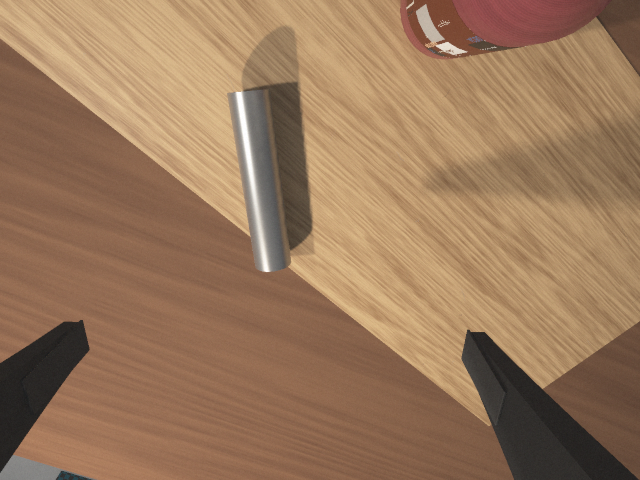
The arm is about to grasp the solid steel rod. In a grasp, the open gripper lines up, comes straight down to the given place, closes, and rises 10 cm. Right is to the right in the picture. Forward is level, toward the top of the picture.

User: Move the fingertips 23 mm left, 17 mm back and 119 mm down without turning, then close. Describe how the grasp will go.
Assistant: It's held firmly, and lifts cleanly.
